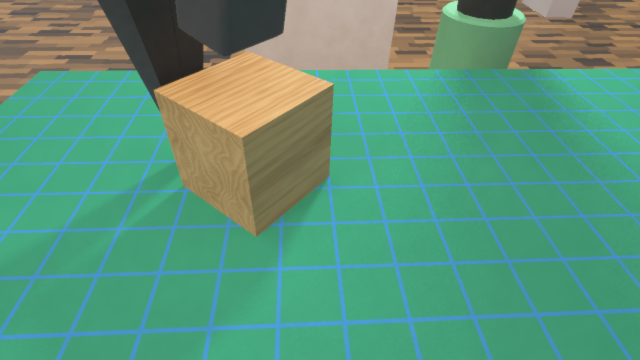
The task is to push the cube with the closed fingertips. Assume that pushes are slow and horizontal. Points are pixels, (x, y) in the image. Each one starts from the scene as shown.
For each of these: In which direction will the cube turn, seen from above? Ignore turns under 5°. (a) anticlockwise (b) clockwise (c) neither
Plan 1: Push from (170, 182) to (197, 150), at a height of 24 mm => b
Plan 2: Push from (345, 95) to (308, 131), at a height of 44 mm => b
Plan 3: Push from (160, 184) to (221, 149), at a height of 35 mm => c
